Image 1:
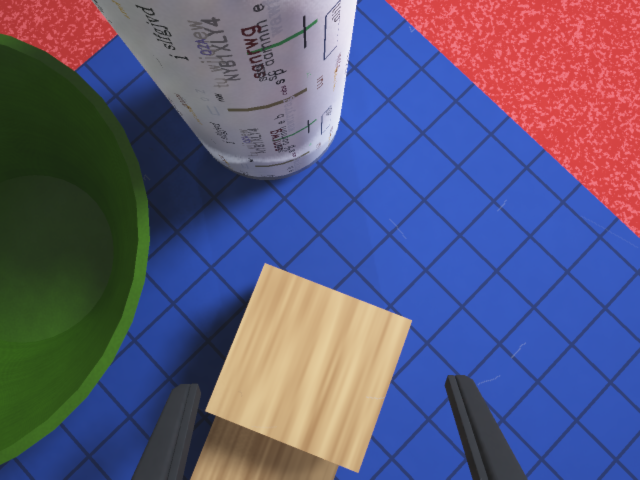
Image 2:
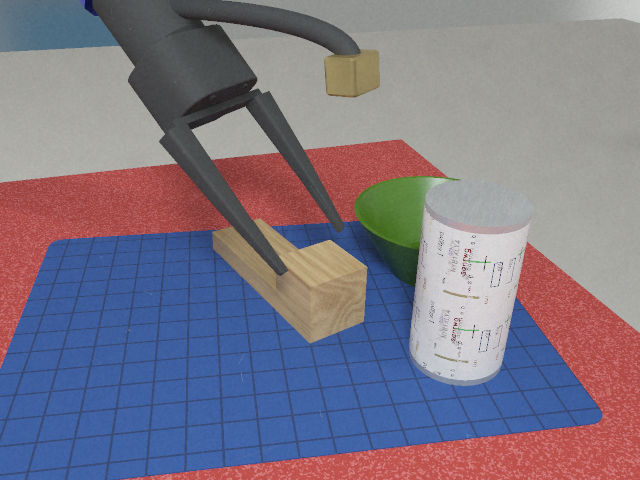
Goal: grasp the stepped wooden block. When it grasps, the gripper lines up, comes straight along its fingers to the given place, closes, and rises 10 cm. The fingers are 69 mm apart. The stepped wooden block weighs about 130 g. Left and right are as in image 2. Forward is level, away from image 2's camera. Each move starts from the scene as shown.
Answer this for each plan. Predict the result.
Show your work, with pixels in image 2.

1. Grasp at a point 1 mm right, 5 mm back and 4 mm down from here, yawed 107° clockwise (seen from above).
Open fingertips: (287, 240) and (348, 279)
Their height above the table: 56 mm
Way in: clear.
Between the pads: nothing. They close 7 mm short of it.
Answer: The fingers miss it, and close on air.

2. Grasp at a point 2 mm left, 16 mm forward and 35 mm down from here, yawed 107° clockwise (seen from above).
Open fingertips: (285, 260) and (340, 299)
Their height above the table: 24 mm
Way in: a finger hits the stepped wooden block at (361, 266).
Answer: A finger hits the stepped wooden block on the way in.

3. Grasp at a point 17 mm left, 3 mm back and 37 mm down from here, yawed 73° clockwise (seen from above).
Open fingertips: (248, 287) and (335, 303)
Their height above the table: 23 mm
Way in: a finger hits the stepped wooden block at (347, 252).
Answer: A finger hits the stepped wooden block on the way in.

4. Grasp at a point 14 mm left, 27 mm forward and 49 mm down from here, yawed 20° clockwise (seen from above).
Open fingertips: (260, 300) and (331, 272)
Their height above the table: 11 mm
Way in: clear.
The fingers overlap it by 12 mm from their tips.
Width at the pads: 49 mm
Once gripped, the pads press on it head-on.
Weight: about 130 g
Center of mass: (294, 275)
The pads can hold that.
Answer: It's held firmly, and lifts cleanly.

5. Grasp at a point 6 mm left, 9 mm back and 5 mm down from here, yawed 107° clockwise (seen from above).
Open fingertips: (277, 243) and (336, 283)
Their height above the table: 55 mm
Way in: clear.
Between the pads: nothing. They close 6 mm short of it.
Answer: The fingers miss it, and close on air.
